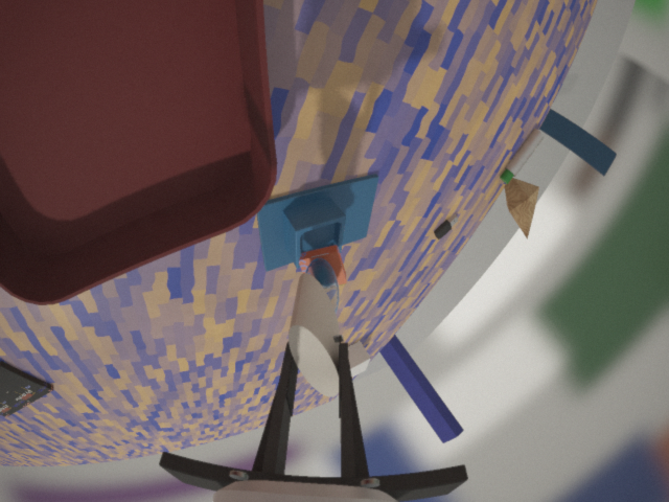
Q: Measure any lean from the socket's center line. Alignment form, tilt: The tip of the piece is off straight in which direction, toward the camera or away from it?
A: The tip is off straight by 30.1° away from the camera.
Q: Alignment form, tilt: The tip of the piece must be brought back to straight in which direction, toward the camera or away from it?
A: The tip must be brought back 30.1° toward the camera.
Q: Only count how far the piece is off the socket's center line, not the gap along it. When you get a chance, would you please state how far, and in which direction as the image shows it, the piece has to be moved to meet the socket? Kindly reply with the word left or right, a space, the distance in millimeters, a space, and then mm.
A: right 6 mm
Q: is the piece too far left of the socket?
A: yes
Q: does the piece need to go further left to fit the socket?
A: no
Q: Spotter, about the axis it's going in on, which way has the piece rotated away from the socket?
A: Counterclockwise
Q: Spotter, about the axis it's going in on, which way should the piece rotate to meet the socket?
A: Clockwise
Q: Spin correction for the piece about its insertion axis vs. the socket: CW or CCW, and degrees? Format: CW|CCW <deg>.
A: CW 15.1
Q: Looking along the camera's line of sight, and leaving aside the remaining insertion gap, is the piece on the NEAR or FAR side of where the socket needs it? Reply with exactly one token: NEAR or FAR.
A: FAR
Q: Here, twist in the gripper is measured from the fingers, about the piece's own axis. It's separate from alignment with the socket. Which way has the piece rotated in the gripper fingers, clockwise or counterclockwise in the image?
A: Counterclockwise
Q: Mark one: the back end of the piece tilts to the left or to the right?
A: left
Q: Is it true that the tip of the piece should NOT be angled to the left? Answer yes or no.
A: no
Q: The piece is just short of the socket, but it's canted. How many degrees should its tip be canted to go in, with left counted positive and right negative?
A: +18.7°
